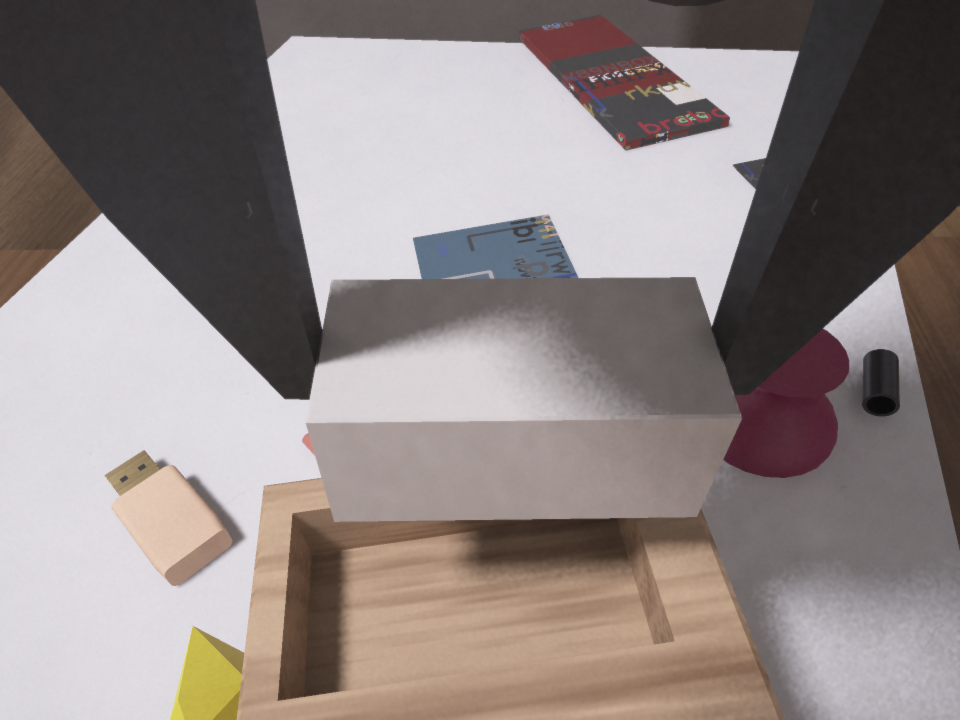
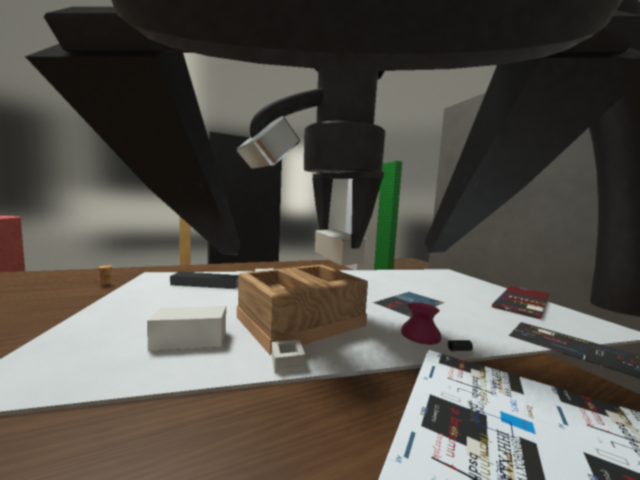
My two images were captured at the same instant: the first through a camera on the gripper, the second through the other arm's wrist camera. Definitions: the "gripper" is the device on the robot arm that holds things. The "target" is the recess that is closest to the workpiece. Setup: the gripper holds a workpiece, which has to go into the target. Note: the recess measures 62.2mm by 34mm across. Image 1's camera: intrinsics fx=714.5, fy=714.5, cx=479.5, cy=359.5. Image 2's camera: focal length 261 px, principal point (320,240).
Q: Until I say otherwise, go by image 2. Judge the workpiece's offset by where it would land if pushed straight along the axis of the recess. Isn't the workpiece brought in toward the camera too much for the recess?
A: Yes

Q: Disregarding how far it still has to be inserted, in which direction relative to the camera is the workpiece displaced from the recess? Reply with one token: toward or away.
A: toward

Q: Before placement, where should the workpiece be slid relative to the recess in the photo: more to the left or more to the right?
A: It should be slid more to the left.

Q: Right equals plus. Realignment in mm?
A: -15 mm

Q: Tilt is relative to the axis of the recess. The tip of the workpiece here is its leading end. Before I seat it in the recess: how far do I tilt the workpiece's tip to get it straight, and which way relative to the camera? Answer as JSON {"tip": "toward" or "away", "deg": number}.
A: {"tip": "toward", "deg": 5}

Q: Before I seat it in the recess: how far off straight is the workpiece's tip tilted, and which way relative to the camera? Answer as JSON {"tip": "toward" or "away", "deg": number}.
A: {"tip": "away", "deg": 5}

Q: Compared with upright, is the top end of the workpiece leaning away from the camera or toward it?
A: toward
